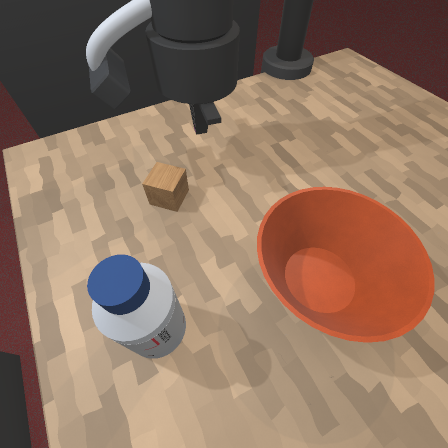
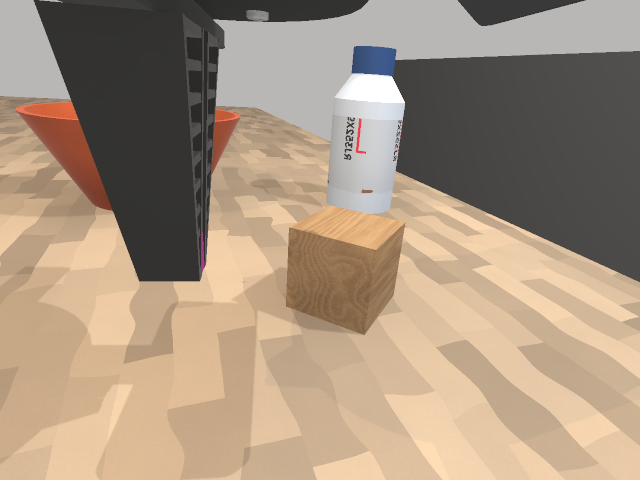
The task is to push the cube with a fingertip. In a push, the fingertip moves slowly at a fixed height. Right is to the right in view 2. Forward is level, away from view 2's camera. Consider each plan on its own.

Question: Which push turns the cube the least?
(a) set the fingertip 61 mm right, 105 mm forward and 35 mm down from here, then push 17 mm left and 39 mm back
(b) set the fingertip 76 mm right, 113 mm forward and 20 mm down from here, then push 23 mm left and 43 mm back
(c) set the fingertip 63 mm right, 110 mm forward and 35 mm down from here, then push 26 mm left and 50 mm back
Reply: (b)

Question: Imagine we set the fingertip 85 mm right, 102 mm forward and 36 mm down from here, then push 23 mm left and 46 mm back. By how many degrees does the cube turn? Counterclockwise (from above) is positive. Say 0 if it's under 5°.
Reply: -49

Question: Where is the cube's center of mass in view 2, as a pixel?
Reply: (345, 264)

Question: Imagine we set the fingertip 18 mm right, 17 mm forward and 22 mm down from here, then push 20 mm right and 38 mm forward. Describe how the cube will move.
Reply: It slides, and turns clockwise by about 25° (seen from above).

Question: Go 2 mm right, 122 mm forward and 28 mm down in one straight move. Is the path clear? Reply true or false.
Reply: true

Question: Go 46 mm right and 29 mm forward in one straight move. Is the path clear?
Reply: Yes.

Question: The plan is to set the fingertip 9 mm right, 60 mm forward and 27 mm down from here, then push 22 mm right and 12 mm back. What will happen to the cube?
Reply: It slides, and turns counterclockwise by about 30° (seen from above).

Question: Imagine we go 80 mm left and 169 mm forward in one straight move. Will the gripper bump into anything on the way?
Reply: Yes

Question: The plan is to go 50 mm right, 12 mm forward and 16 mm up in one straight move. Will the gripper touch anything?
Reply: No

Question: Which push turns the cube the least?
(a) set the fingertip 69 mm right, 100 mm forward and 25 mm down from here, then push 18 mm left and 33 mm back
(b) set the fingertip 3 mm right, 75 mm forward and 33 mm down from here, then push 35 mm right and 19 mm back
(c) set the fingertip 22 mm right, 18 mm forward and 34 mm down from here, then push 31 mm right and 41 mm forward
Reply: (a)
